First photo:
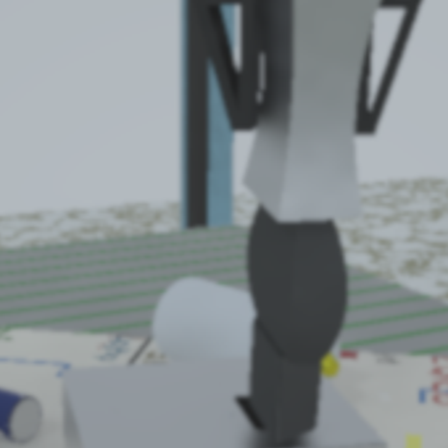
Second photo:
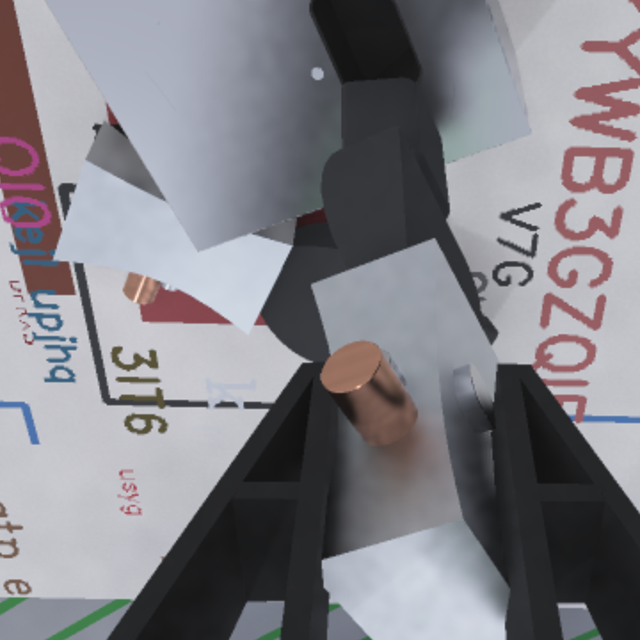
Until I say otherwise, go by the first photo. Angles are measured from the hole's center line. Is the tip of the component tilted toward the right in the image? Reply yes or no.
no
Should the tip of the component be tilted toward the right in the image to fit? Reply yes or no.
yes
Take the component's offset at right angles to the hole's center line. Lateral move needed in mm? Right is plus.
-3.1 mm
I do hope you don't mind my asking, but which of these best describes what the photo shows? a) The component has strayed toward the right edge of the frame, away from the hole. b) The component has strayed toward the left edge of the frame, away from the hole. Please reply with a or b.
a
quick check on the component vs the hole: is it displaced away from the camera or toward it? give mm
toward the camera, 10.9 mm
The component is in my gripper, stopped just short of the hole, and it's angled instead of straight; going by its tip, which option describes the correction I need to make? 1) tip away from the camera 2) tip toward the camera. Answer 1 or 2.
2
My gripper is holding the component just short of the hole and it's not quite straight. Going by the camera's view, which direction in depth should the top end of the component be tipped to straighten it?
Away from the camera
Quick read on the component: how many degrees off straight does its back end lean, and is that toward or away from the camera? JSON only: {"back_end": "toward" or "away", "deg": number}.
{"back_end": "toward", "deg": 7}
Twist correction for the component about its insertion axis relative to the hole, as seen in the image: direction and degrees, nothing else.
clockwise 2°
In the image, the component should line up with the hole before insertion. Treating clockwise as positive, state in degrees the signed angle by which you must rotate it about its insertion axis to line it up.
+2°
